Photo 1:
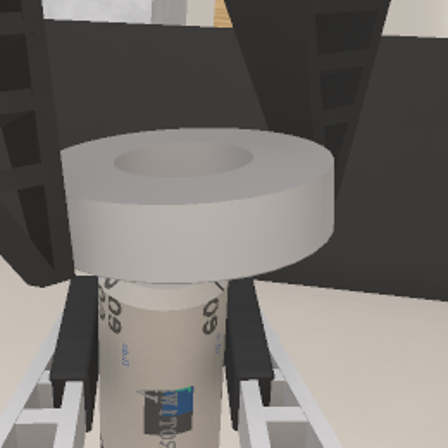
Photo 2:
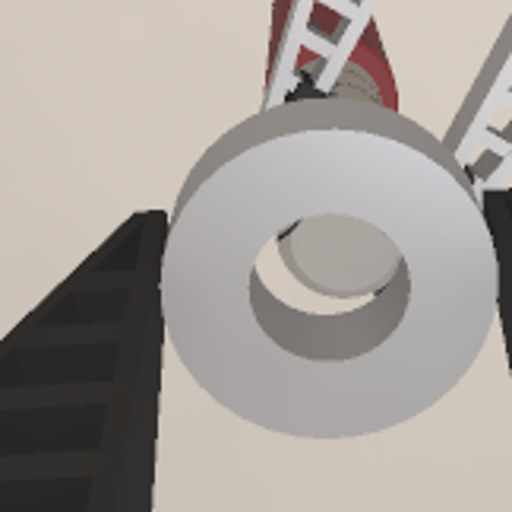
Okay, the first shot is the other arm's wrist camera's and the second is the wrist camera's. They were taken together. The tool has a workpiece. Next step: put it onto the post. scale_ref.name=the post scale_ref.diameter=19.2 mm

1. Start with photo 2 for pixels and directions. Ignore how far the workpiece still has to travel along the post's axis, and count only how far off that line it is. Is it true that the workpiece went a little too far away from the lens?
No
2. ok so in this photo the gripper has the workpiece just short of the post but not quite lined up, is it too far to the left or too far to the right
too far to the left
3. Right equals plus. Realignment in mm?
2.6 mm
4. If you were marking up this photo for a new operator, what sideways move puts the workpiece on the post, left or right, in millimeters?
Right, 2.6 mm
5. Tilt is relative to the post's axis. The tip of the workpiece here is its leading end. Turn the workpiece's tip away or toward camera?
away
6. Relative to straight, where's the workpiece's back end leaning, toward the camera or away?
It's leaning away from the camera.
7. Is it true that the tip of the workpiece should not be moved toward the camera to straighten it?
Yes
